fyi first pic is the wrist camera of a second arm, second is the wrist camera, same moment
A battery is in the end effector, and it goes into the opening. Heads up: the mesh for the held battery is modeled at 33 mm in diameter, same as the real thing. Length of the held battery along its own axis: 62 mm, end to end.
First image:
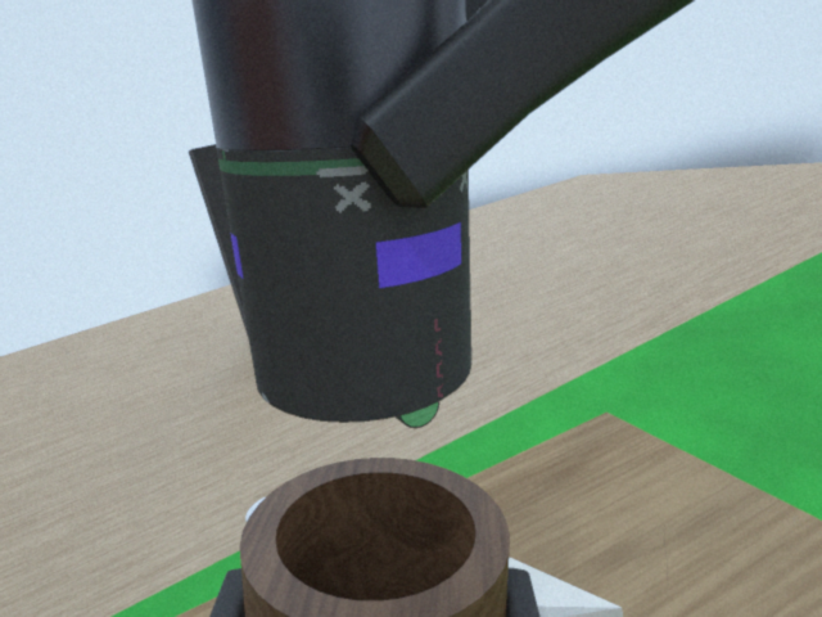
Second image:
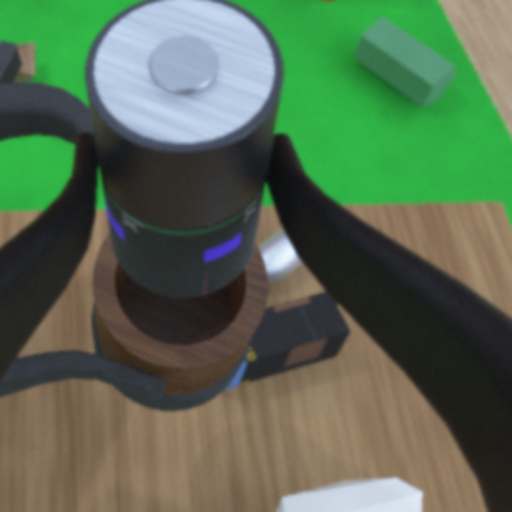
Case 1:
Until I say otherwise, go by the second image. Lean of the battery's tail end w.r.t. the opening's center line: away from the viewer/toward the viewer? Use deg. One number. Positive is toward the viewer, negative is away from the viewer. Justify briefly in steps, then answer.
Tip at [182, 230]
50 mm back along its center line: [183, 105]
If it were straight, that would be at [201, 126]
The difference has a component of 18.9 px away from the viewer
At about 5.0 px/mm, that's 18.9 / 5.0 = 3.8 mm
Its tail end leans asin(3.8 / 50) = 4° that way, so its tip points toward the viewer
Final answer: -4

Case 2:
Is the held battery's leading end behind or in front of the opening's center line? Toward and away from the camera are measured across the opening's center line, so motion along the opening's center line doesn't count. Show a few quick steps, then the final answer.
The second image: tip at [182, 230], opening at [180, 280]
The first image: tip at [365, 366], opening at [376, 525]
Let g be the gap along the axis, d the offset away from the second image's camera, and s the offset to the right in the second image
s ≈ -1.7 mm
In the second image it looks 11.1 mm out along the axis: 0.32 g + 0.95 d + 0.01 s = 11.1
In the first image it looks 23.1 mm out along the axis: 0.81 g - 0.06 d + 0.59 s = 23.1
Solving: g = 29.9 mm, d = 1.6 mm
Final answer: behind
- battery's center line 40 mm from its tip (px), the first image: [340, 91]
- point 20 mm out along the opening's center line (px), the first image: [375, 420]
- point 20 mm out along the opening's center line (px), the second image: [185, 254]
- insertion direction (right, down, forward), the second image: [0.00, 0.40, 0.92]
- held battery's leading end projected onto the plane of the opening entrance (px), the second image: [175, 272]
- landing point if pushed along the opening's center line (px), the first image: [367, 533]
